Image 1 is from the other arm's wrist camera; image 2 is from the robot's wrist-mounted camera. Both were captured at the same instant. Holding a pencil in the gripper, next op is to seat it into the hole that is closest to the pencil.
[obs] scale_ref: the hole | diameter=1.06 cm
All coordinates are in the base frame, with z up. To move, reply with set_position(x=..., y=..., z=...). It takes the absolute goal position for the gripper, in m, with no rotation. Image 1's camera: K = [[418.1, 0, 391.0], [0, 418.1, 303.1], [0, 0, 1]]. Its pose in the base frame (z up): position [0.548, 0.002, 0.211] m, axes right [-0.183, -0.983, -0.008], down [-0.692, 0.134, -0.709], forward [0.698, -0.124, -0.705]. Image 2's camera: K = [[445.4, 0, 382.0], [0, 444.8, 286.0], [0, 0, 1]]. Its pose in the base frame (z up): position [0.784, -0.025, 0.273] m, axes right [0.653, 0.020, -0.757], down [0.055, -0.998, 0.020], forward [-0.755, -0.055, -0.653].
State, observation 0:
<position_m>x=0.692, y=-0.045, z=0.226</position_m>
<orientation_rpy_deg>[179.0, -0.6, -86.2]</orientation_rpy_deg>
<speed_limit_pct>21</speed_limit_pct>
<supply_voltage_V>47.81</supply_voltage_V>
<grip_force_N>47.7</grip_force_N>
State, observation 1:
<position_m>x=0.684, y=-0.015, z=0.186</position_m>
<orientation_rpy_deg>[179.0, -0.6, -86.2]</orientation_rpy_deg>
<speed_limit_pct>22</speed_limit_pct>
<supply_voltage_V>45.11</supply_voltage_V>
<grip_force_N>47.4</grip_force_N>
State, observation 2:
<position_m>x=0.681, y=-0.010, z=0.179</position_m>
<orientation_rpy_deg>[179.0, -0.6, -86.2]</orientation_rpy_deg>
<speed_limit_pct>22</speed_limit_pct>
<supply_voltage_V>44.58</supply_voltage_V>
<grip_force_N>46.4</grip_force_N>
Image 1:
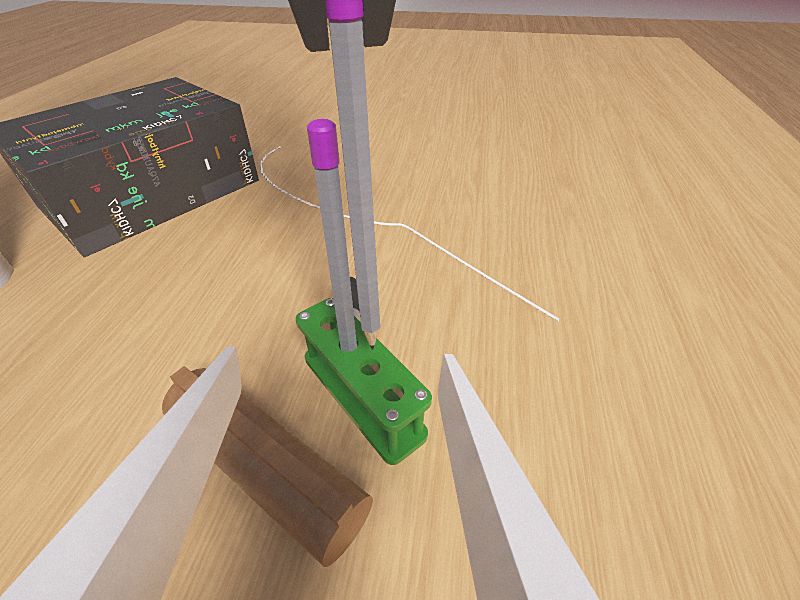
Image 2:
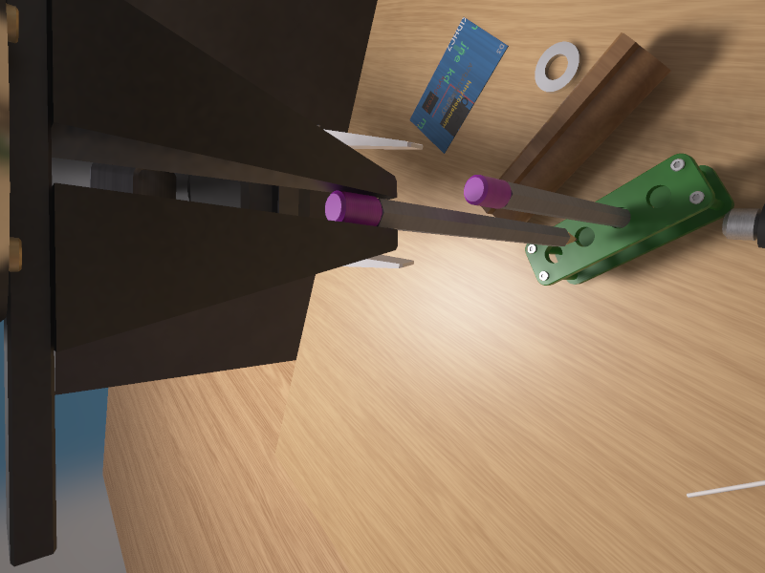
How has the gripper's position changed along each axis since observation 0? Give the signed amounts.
x=-0.011, y=0.035, z=-0.047

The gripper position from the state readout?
x=0.681, y=-0.010, z=0.179
